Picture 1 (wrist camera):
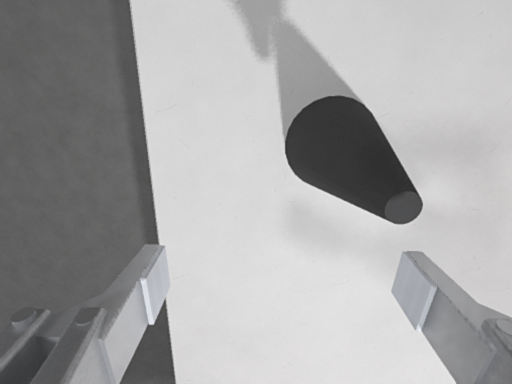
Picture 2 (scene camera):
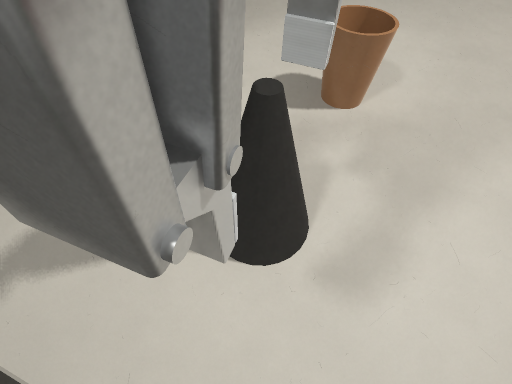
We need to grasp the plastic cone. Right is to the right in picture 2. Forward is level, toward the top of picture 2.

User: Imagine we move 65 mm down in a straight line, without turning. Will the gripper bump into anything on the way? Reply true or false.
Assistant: true
